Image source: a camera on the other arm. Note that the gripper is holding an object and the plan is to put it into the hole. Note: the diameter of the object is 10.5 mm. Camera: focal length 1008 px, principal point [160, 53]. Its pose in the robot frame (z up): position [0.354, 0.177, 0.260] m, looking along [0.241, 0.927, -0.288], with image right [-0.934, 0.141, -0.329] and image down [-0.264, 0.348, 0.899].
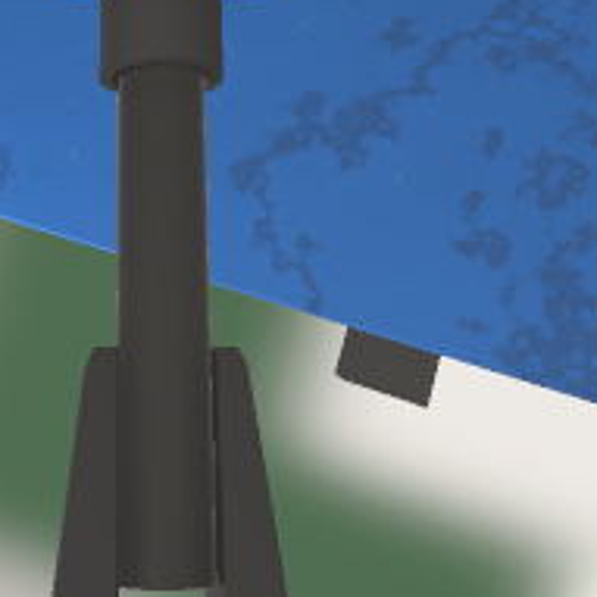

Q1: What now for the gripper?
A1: It's lined up and straight, so push it straight in.
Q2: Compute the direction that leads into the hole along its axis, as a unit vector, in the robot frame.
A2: [0.34, 0.00, -0.94]
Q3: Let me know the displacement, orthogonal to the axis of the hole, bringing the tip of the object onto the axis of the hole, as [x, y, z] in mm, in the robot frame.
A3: [0.0, 0.0, 0.0]
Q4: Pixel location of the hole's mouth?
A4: [161, 79]
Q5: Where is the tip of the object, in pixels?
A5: [161, 80]
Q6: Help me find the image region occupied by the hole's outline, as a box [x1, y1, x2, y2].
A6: [117, 64, 204, 93]
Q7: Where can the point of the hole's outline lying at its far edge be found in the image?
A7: [161, 93]
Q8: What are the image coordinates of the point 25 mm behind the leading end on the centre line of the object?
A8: [162, 290]
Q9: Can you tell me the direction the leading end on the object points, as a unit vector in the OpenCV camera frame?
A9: [-0.01, -0.94, 0.35]
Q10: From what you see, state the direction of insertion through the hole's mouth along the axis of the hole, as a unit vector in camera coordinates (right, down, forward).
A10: [-0.01, -0.94, 0.35]
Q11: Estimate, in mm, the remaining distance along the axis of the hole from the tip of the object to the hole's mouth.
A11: 0.1 mm
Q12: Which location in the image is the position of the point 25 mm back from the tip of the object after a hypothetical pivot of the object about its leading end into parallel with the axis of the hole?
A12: [162, 290]
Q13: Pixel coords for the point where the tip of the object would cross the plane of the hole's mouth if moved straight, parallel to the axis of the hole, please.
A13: [161, 79]
